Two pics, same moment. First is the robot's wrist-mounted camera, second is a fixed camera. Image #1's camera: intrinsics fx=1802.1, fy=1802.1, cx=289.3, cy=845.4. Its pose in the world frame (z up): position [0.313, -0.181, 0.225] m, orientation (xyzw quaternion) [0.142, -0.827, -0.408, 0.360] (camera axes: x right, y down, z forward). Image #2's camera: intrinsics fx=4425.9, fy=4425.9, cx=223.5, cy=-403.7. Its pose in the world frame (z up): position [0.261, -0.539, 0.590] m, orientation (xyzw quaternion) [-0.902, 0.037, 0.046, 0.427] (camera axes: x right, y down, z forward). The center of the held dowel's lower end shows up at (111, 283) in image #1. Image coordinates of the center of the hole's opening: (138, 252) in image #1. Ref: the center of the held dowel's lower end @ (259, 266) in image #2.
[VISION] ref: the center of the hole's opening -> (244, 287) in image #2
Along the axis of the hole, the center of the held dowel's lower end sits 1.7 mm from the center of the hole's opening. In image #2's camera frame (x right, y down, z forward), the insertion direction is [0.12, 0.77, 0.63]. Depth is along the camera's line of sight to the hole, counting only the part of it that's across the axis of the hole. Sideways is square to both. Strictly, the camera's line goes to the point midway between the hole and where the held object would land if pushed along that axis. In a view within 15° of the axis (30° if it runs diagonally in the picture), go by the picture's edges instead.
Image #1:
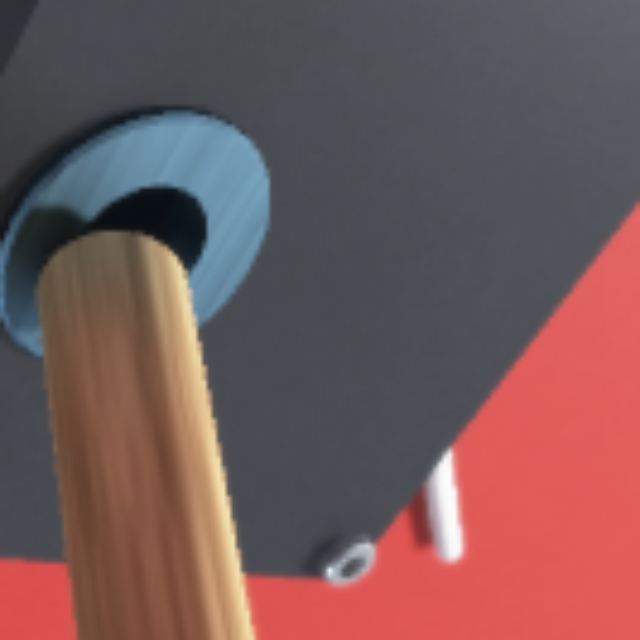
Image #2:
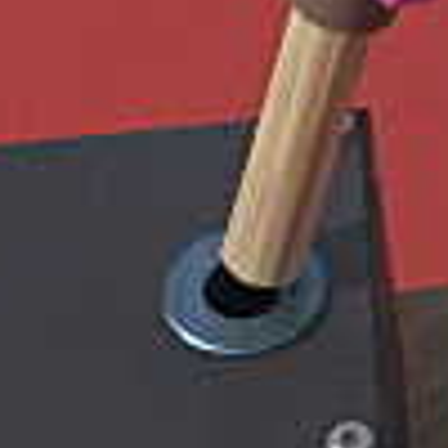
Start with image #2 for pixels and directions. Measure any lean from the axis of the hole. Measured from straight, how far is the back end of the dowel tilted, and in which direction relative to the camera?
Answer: 5°, away from the camera
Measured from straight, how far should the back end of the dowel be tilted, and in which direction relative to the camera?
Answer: 5°, toward the camera
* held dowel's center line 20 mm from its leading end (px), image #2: (293, 156)
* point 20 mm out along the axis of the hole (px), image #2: (227, 188)
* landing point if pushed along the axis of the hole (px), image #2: (261, 274)
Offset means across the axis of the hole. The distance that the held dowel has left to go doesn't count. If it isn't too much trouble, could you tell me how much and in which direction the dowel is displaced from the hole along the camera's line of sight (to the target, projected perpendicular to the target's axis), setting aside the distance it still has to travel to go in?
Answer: 1.8 mm away from the camera
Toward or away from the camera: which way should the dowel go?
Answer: Toward the camera
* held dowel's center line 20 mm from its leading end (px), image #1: (139, 472)
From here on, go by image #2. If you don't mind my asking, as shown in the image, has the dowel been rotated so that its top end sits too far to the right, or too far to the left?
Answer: Its top end sits 20° too far to the right.
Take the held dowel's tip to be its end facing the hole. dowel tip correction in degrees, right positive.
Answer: 20
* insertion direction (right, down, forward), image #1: [-0.48, -0.78, 0.41]
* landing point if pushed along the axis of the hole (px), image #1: (101, 269)
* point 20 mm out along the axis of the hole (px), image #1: (264, 433)
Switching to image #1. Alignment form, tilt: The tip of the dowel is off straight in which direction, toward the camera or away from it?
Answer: The tip is off straight by 13° away from the camera.
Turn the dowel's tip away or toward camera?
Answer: toward
